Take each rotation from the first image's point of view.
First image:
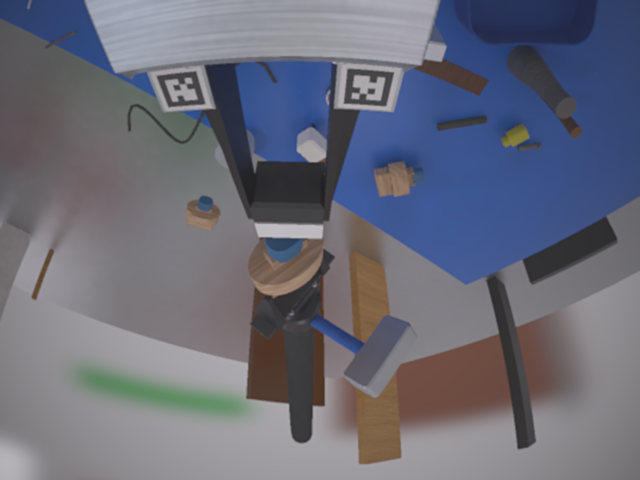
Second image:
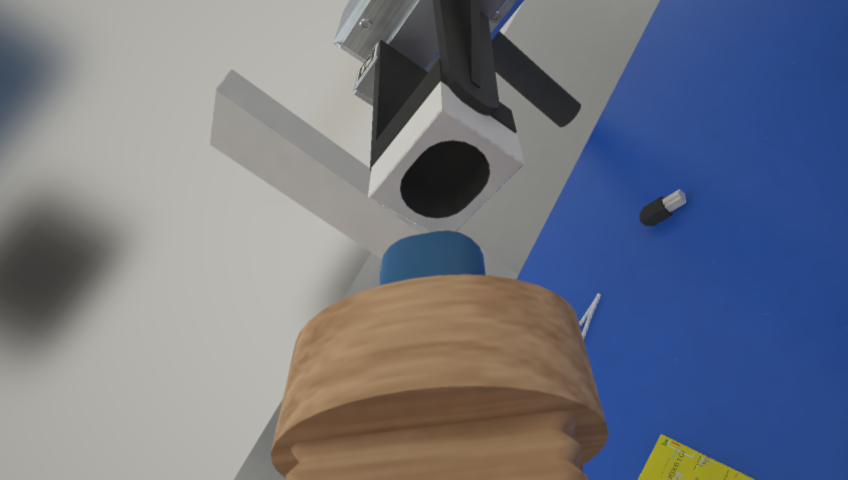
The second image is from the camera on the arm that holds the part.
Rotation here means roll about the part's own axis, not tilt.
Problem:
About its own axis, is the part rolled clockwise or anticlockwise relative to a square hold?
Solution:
clockwise
